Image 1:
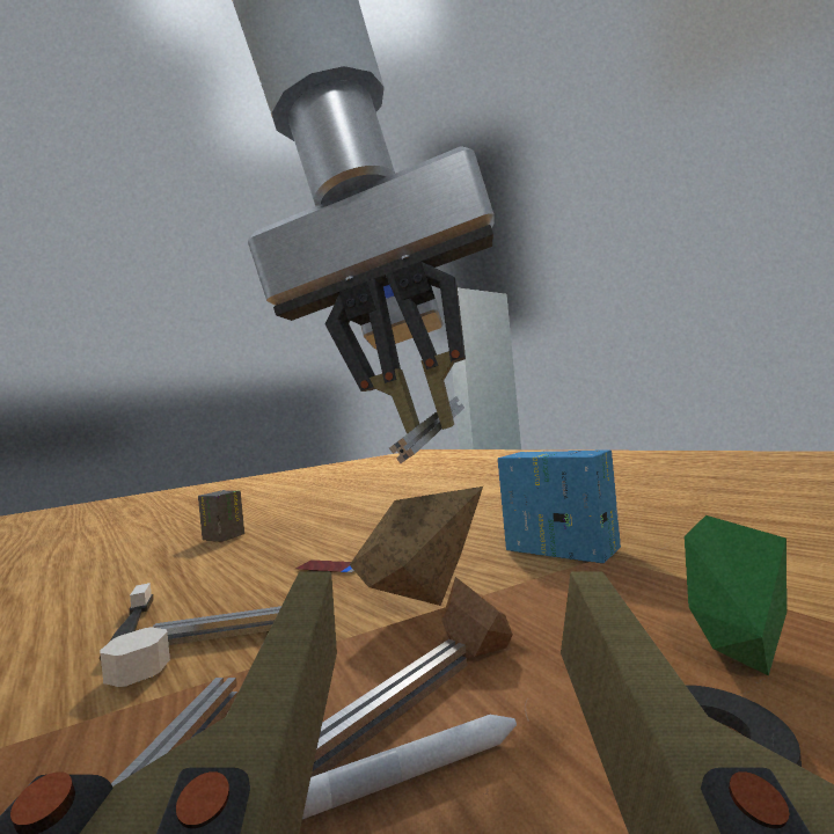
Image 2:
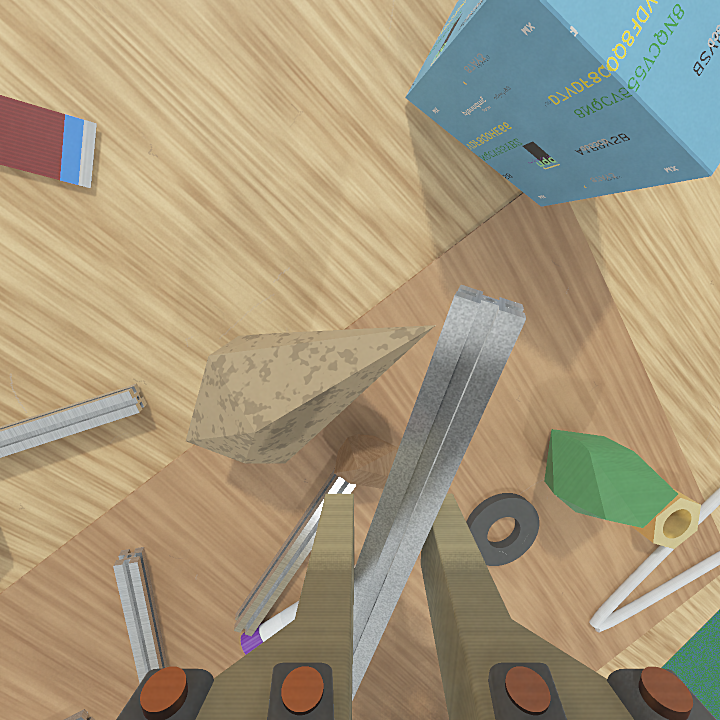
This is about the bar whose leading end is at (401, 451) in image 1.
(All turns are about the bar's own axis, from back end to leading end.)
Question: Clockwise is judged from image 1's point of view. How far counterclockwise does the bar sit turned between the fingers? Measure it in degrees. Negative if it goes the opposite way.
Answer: 19
